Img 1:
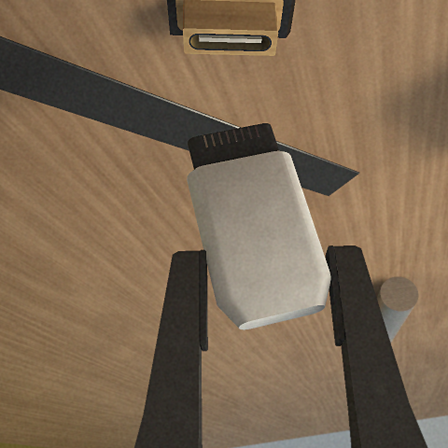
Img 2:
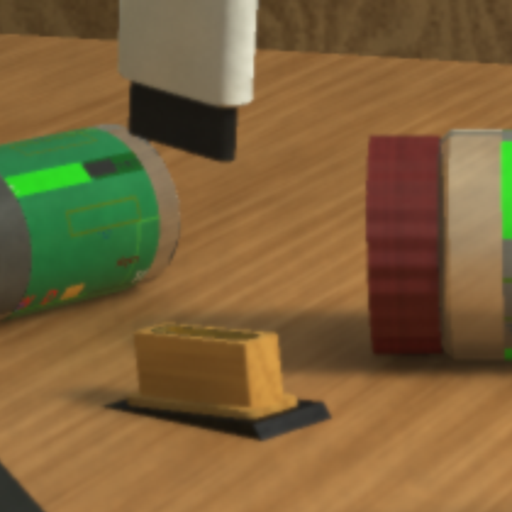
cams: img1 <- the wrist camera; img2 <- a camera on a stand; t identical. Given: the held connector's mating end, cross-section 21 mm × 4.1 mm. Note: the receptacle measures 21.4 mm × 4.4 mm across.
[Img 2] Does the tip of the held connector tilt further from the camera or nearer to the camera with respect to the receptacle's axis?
Further

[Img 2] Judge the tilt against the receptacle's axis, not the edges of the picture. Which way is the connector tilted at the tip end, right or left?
Left

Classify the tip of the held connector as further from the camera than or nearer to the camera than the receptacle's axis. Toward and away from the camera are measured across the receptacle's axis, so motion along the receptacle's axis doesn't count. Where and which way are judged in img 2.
Further

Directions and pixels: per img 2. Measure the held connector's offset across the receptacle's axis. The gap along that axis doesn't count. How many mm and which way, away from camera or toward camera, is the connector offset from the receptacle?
0.7 mm away from the camera.

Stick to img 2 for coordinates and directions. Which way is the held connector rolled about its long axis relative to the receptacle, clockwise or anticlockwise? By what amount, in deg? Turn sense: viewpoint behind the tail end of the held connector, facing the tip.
3 degrees anticlockwise

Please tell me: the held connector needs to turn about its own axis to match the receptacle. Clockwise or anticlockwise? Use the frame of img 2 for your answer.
Clockwise
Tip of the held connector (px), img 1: [229, 134]
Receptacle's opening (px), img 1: [230, 42]
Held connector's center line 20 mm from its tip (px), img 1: [249, 203]
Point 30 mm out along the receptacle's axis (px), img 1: [233, 131]
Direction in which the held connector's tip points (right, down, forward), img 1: [-0.24, -0.90, 0.37]
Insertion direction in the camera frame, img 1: [-0.04, -0.91, 0.40]
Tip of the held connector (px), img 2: [181, 146]
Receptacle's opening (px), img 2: [204, 333]
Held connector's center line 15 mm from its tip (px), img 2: [185, 56]
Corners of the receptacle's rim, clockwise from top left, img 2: [148, 331], [167, 325], [261, 335], [243, 340]
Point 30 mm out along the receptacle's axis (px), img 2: [186, 152]
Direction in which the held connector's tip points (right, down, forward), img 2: [-0.13, 0.91, 0.39]
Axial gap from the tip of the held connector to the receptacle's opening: 31.0 mm
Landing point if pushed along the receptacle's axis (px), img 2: [200, 332]
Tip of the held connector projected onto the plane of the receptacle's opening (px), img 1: [226, 42]
